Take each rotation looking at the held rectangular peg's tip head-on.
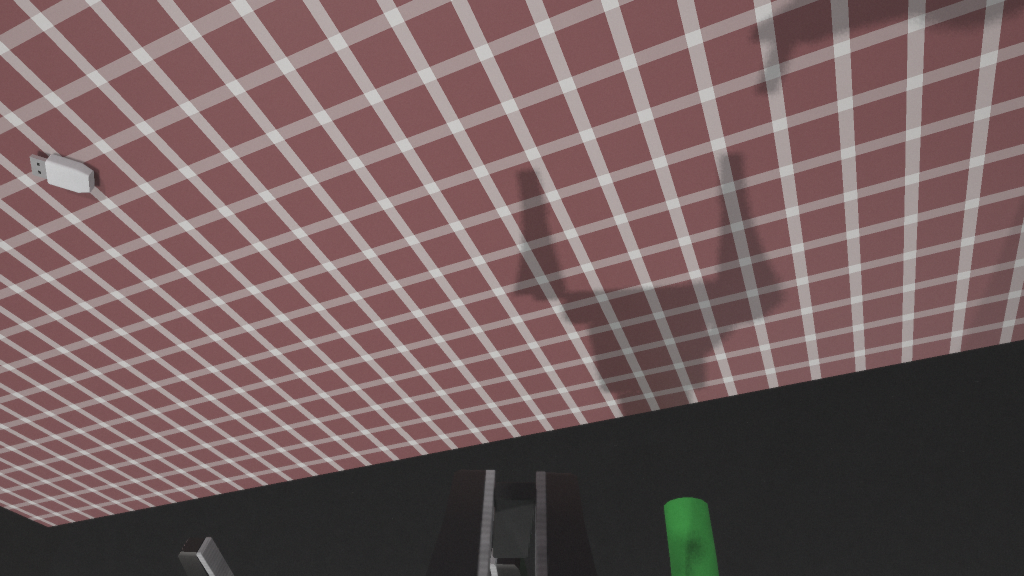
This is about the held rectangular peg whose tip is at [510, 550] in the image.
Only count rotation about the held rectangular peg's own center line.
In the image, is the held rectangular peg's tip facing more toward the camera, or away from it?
away
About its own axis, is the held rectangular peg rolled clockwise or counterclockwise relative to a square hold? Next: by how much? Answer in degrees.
clockwise, 3°
